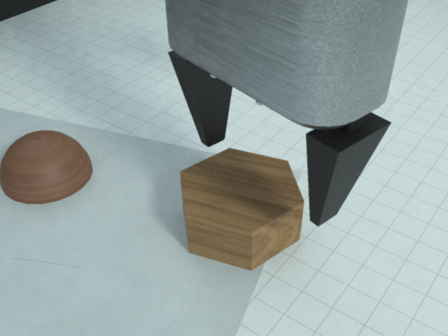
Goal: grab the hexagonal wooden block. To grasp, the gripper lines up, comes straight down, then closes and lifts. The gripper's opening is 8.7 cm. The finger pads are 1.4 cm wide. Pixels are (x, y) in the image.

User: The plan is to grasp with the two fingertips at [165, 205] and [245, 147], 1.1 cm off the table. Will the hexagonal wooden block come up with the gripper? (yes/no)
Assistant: no
